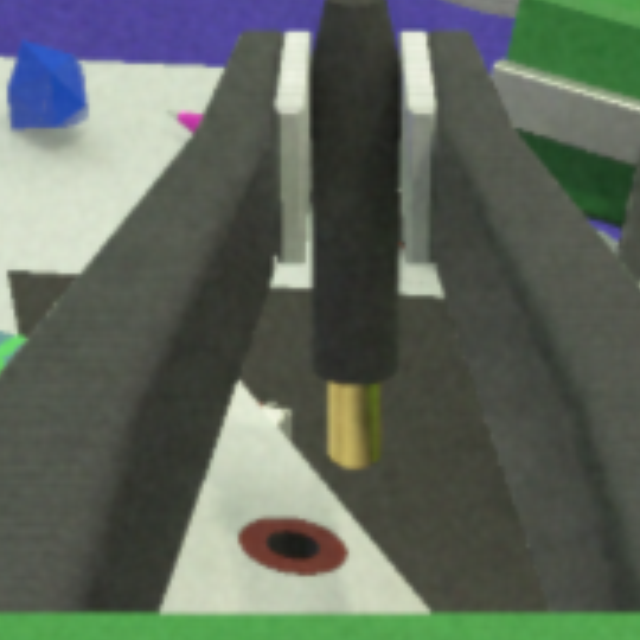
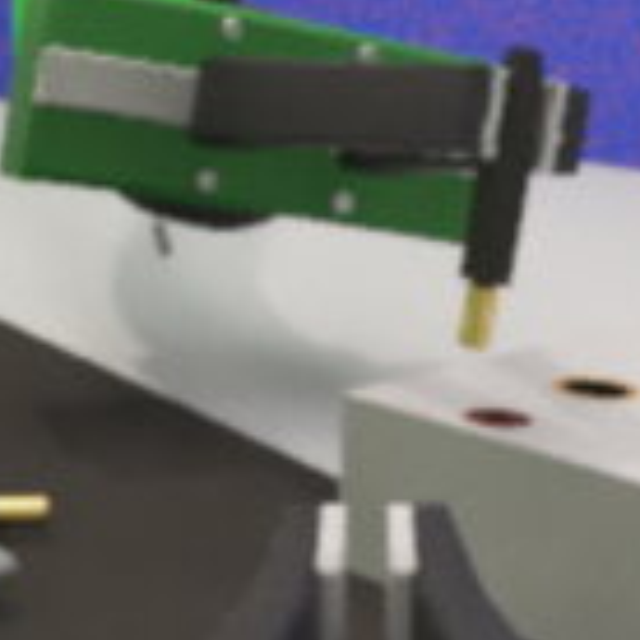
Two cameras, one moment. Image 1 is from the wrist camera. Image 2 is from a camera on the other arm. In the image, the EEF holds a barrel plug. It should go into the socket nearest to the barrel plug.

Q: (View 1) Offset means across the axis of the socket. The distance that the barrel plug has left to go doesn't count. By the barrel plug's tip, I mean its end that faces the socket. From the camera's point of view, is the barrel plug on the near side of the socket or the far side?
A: The near side.

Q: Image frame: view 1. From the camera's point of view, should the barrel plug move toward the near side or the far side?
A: Toward the far side.

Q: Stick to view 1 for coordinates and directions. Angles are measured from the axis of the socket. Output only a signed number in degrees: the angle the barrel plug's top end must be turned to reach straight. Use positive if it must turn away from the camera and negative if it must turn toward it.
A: 6

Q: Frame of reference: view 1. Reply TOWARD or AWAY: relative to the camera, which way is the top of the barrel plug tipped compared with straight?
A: TOWARD

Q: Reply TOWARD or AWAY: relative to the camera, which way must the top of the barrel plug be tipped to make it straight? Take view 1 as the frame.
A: AWAY

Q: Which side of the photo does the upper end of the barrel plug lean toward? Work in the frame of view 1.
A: The left.

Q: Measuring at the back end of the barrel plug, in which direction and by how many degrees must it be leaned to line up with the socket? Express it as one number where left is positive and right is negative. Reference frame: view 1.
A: -9°

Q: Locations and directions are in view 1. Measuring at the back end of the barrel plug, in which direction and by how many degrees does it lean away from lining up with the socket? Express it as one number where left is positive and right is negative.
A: +9°

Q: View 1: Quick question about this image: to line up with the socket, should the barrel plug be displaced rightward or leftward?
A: It should be displaced leftward.
